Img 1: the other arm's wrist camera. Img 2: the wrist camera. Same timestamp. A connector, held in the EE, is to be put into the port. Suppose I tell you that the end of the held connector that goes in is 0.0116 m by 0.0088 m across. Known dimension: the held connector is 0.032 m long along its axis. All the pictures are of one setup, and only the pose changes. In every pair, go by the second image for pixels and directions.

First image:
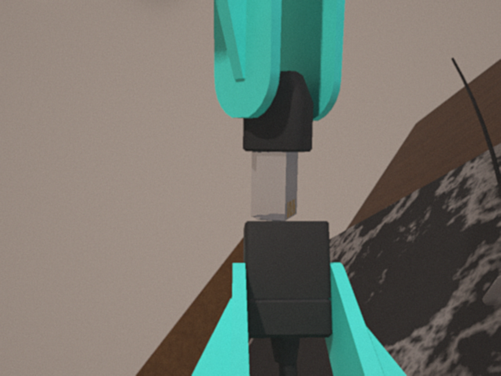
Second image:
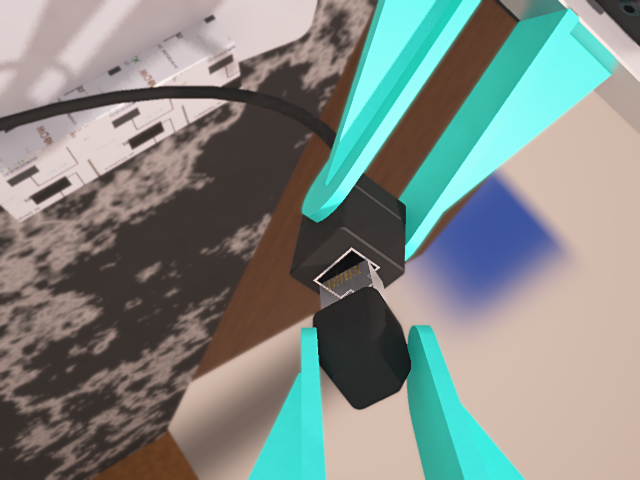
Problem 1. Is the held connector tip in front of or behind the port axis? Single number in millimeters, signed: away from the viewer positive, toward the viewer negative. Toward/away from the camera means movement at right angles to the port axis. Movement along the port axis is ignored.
+0.8

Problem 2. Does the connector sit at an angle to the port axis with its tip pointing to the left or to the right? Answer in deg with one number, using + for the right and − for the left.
-8

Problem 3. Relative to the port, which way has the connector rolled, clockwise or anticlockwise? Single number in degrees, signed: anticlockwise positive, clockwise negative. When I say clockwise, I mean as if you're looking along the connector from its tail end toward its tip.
-20
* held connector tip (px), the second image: [350, 283]
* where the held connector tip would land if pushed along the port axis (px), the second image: [351, 277]
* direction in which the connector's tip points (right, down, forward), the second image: [-0.04, -0.46, 0.89]

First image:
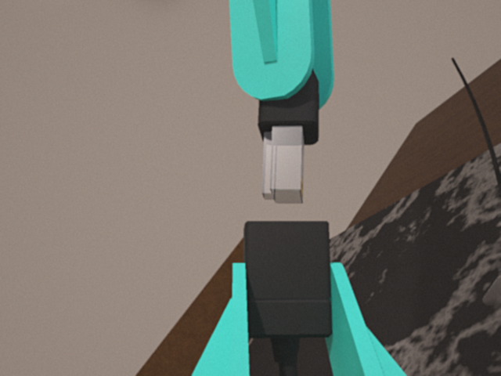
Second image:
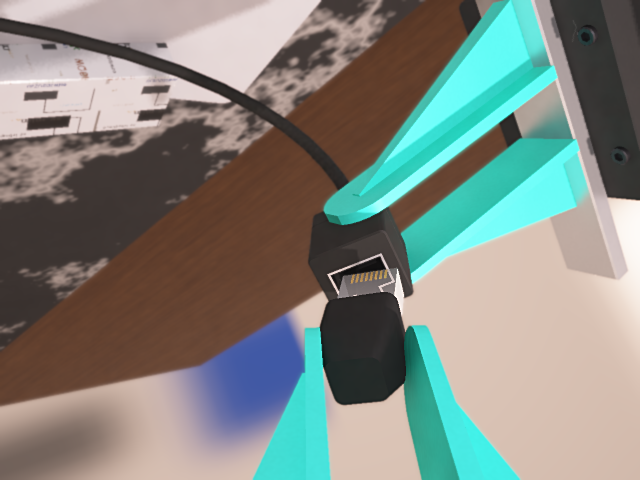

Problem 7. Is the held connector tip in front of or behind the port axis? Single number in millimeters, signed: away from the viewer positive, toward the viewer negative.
-1.7

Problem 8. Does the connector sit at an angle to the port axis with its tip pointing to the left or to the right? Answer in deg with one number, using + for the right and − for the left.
+7

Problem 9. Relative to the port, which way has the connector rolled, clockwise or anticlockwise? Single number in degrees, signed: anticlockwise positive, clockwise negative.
-10
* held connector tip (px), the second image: [373, 284]
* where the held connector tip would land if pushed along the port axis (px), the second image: [372, 270]
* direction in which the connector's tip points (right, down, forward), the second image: [0.17, -0.45, 0.88]

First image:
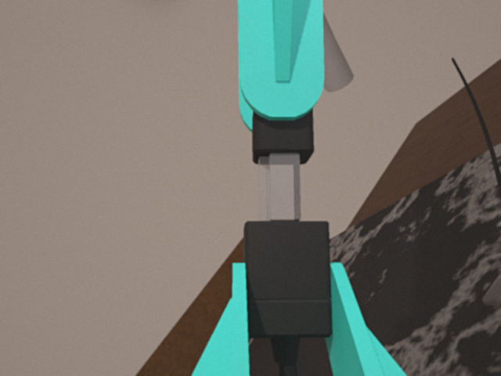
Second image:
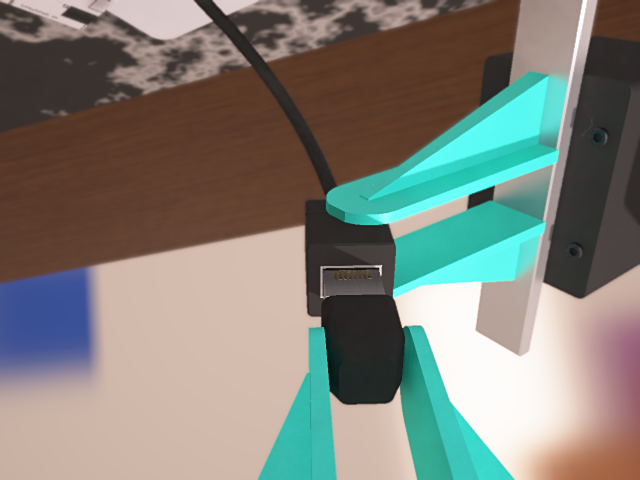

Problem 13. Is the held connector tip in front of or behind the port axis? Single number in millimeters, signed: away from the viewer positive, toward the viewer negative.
0.0

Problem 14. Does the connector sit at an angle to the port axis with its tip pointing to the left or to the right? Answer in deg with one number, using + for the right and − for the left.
0

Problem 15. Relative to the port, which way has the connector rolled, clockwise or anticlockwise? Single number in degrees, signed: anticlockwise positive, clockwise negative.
0
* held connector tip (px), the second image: [350, 283]
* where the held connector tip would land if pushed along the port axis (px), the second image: [350, 281]
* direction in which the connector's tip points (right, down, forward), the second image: [-0.04, -0.46, 0.89]

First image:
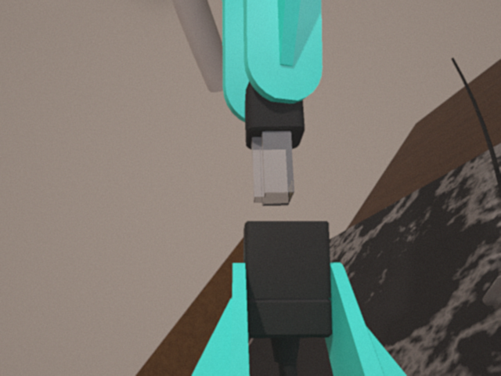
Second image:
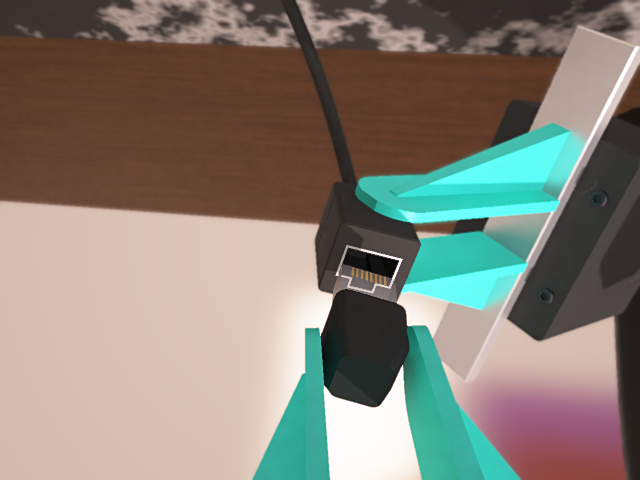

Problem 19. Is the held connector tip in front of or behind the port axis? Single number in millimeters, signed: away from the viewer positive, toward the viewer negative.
+0.3

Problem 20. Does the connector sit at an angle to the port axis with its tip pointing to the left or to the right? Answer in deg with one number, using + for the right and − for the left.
+6

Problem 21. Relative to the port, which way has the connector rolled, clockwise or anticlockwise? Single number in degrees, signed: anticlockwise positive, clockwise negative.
0
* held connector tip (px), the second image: [364, 284]
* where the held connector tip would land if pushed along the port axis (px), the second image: [361, 270]
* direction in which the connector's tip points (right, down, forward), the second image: [0.08, -0.45, 0.89]
